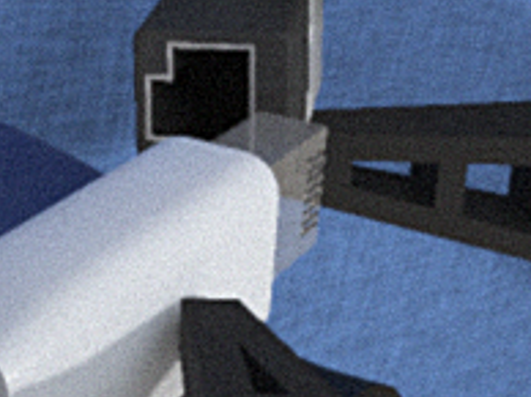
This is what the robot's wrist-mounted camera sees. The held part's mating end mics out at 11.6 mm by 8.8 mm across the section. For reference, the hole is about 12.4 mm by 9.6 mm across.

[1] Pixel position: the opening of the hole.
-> (211, 110)
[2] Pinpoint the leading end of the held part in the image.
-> (289, 176)
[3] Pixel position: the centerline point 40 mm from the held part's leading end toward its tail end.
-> (45, 355)
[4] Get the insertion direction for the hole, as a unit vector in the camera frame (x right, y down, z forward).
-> [0.26, -0.39, 0.89]
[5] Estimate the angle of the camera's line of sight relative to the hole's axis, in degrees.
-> 22°
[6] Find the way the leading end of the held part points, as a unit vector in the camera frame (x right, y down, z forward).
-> [0.55, -0.33, 0.77]
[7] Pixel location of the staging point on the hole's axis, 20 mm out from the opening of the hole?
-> (170, 191)
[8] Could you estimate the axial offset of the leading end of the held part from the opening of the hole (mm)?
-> 4.2 mm
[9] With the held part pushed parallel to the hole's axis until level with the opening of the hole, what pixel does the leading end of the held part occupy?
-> (295, 159)
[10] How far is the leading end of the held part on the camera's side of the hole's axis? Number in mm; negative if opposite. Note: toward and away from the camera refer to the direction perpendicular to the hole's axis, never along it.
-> -1.5
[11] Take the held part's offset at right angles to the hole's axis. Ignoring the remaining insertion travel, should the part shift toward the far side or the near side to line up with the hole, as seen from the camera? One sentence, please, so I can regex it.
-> It should shift toward the near side.
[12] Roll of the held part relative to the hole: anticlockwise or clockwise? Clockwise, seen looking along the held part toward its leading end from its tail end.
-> clockwise
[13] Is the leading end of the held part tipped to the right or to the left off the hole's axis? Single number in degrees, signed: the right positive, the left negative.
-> 18
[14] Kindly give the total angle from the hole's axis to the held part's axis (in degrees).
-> 19°
